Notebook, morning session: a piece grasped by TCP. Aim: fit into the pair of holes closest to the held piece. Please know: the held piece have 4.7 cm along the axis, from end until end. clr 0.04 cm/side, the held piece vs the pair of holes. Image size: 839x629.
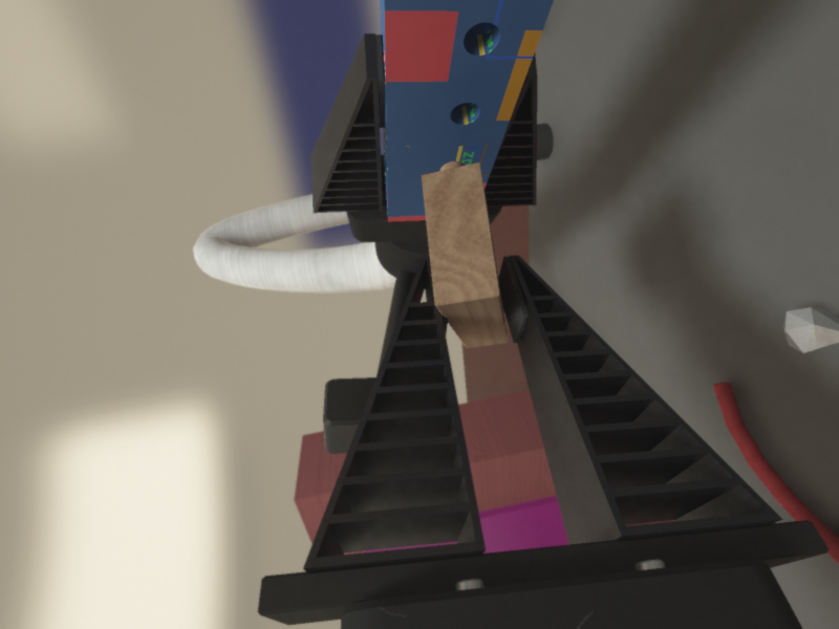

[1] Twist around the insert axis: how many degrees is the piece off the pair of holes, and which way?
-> 17°, counterclockwise
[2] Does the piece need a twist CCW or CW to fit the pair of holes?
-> It needs a 17° twist CW.
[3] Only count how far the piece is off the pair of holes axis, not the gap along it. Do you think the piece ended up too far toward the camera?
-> No
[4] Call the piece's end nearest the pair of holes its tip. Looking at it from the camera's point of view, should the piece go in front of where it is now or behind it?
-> front
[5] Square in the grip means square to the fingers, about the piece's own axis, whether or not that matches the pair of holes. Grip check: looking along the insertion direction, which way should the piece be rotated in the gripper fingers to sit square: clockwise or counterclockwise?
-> Clockwise
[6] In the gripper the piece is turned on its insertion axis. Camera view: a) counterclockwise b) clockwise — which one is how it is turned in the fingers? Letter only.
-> a
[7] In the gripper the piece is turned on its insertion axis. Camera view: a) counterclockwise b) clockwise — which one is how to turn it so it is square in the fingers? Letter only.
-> b
